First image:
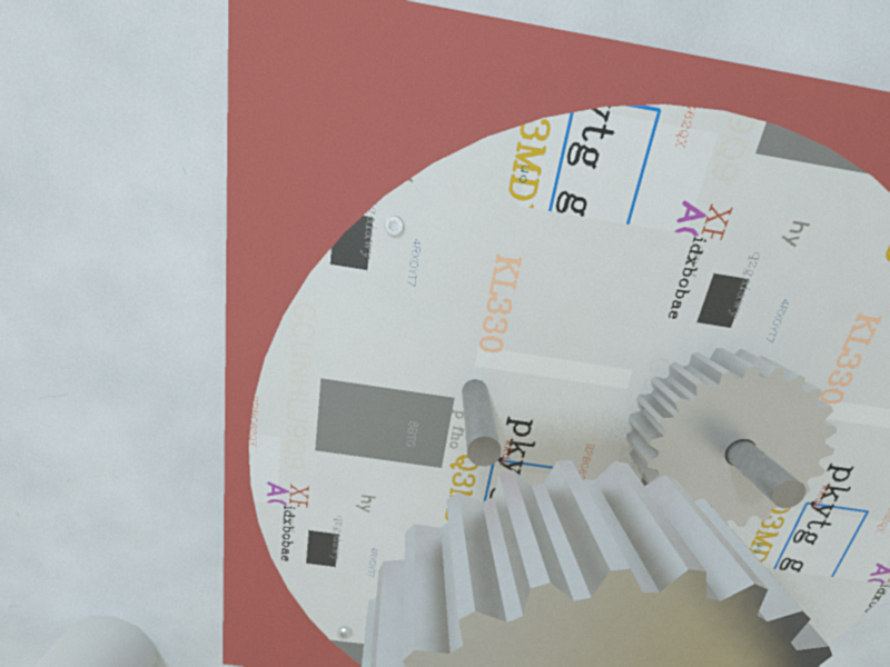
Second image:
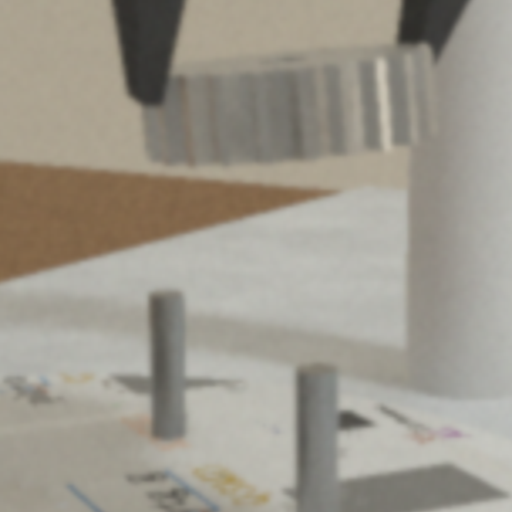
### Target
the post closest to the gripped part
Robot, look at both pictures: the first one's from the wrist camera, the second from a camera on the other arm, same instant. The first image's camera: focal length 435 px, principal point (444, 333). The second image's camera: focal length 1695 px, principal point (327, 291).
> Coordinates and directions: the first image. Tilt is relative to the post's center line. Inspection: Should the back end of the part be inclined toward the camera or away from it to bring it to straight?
The back end should be inclined 4° toward the camera.

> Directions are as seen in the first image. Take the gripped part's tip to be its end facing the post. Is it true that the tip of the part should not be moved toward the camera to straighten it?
Yes

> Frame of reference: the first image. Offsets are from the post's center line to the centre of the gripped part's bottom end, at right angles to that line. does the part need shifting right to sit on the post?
no

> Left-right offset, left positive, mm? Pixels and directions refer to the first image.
-6.6 mm
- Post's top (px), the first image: (484, 451)
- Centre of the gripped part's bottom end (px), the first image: (554, 613)
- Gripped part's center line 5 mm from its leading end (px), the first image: (565, 648)
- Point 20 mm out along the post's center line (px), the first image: (492, 507)
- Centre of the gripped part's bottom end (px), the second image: (292, 144)
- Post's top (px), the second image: (316, 368)
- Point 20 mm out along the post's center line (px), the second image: (317, 267)
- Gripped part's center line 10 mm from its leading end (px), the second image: (287, 90)
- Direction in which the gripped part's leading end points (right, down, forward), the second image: [0.09, 0.98, 0.20]
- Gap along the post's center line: 44.1 mm
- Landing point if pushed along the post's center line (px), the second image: (292, 375)
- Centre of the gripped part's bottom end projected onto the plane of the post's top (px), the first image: (511, 447)

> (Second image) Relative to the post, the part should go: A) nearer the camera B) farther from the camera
B

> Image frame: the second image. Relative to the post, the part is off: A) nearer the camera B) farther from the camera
A

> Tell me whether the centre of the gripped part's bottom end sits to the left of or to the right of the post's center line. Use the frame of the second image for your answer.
Left

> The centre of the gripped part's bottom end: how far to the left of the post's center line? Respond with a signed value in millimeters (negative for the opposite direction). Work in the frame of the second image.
+4.7
